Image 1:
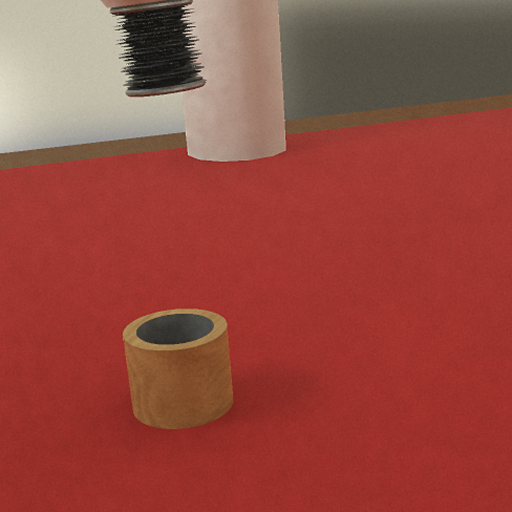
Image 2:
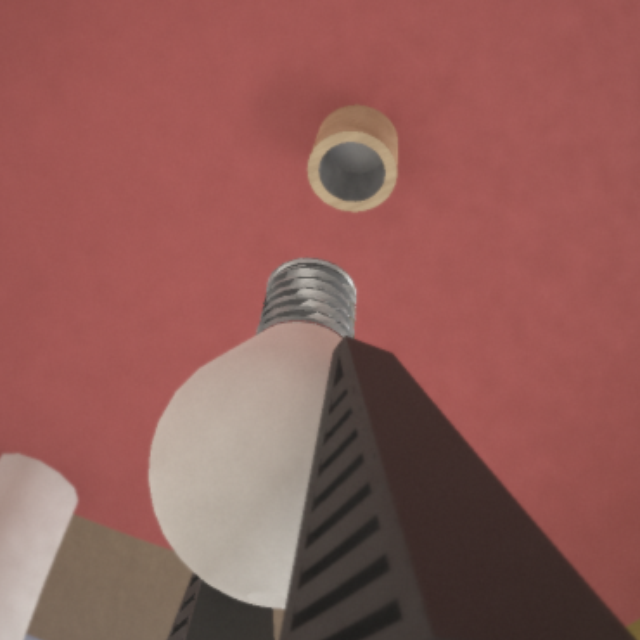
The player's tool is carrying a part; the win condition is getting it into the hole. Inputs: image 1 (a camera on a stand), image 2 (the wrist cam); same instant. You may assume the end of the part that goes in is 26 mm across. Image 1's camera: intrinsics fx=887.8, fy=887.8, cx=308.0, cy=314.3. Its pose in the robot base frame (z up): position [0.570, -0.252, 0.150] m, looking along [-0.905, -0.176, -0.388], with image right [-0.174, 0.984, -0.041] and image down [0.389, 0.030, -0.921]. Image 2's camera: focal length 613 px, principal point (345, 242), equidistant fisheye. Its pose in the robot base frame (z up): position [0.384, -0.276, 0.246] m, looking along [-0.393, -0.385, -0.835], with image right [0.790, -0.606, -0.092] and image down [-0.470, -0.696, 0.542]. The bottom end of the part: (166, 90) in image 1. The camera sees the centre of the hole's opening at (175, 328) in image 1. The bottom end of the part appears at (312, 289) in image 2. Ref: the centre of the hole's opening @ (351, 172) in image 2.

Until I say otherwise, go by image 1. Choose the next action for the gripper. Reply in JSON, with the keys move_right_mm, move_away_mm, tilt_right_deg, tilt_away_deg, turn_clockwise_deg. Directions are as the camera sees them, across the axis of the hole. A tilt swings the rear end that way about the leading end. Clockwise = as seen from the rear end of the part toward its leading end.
{"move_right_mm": -5.2, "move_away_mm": -0.3, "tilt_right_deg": 4, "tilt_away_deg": -3, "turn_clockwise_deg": 0}
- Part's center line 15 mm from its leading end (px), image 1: (157, 40)
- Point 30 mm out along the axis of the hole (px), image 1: (166, 245)
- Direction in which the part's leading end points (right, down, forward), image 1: [0.12, 0.93, 0.35]
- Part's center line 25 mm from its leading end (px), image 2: (302, 355)
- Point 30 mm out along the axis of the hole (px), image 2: (344, 210)
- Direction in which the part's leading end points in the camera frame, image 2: [0.06, -0.61, 0.79]
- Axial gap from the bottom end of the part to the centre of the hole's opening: 79.9 mm
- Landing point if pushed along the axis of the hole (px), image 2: (340, 166)
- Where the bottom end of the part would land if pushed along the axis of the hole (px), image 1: (190, 326)

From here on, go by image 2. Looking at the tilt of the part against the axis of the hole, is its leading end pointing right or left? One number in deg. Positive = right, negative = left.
-3

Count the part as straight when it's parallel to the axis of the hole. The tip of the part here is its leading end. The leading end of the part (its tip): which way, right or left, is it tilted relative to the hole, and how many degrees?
Left, 3°
